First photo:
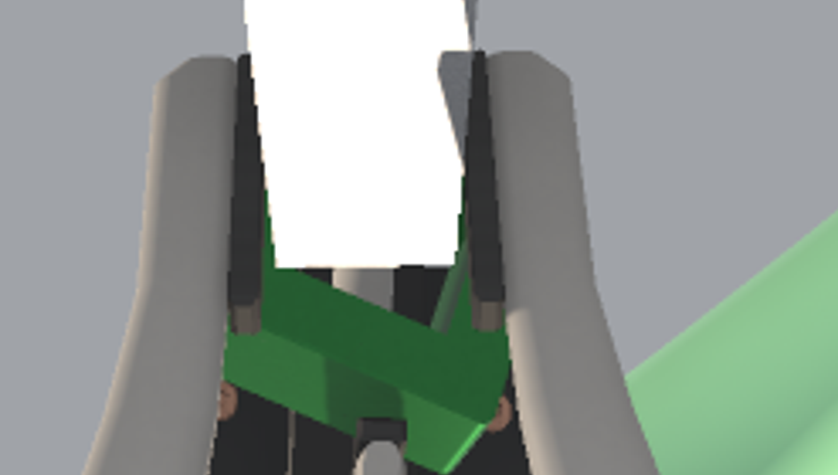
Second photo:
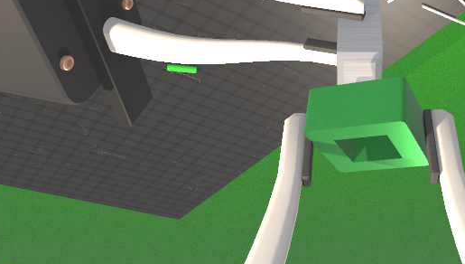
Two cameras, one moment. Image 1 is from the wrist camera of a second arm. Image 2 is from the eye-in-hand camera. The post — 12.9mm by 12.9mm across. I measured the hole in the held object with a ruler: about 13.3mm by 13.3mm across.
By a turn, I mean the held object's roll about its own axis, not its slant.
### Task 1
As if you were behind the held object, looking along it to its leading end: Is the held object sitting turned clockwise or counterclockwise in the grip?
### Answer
Counterclockwise
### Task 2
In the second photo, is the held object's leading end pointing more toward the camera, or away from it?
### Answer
Away
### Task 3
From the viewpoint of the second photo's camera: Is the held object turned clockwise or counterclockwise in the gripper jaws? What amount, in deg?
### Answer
18.1 degrees counterclockwise
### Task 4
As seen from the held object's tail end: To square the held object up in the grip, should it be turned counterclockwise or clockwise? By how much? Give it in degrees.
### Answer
18.1 degrees clockwise
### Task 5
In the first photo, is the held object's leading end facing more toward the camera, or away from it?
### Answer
Toward
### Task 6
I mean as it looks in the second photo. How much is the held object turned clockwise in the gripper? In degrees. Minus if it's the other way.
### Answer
-18.1
